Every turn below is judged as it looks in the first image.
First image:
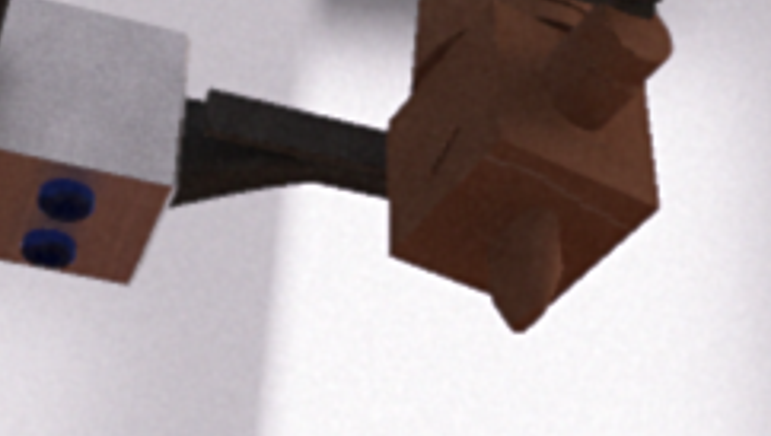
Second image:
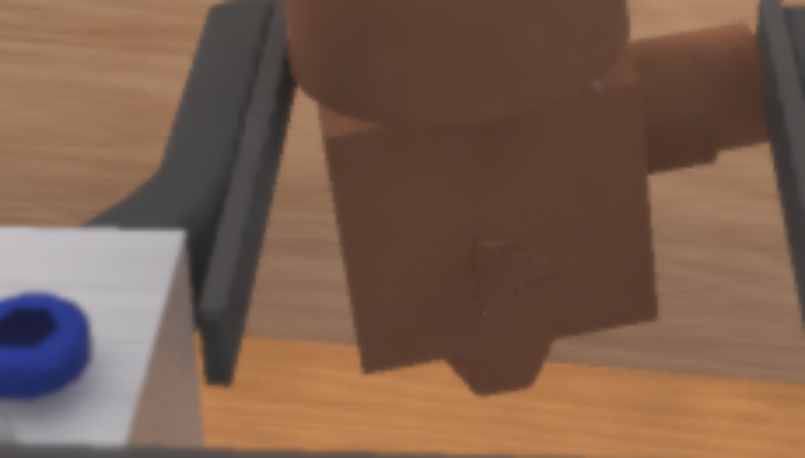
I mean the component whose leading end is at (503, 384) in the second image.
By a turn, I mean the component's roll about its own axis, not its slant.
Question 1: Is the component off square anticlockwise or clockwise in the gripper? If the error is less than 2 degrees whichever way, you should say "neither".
clockwise

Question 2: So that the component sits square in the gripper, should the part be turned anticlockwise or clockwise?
anticlockwise

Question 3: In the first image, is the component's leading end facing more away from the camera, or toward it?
toward
